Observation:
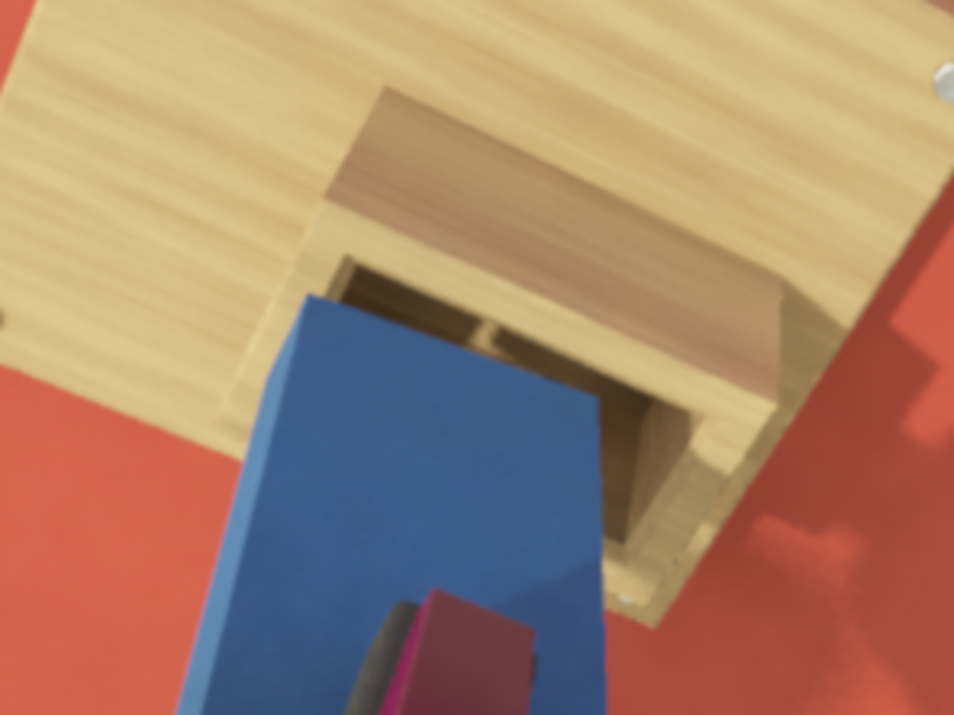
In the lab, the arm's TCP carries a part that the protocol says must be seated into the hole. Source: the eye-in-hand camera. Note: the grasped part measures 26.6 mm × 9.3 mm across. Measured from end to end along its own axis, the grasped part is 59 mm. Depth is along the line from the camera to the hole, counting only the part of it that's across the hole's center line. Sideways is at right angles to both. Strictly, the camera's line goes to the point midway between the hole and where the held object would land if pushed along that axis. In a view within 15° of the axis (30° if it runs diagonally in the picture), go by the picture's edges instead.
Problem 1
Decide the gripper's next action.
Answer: Tilt the part's back end 7° left, pivoting on its tip. Move the part 5.9 mm right and 3.7 mm to the far side. Then push it straight in.
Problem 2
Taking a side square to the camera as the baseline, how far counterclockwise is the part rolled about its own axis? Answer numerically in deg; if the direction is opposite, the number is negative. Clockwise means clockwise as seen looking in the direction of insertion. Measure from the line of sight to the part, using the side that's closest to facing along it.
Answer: -18
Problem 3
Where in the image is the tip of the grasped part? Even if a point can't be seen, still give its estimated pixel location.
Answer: (436, 384)
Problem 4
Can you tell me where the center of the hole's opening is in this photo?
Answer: (495, 419)
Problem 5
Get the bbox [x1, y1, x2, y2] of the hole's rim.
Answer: [281, 270, 704, 554]
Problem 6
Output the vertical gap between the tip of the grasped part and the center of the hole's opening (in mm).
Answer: 2.6
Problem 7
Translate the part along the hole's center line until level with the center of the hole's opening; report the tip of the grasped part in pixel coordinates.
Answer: (441, 368)
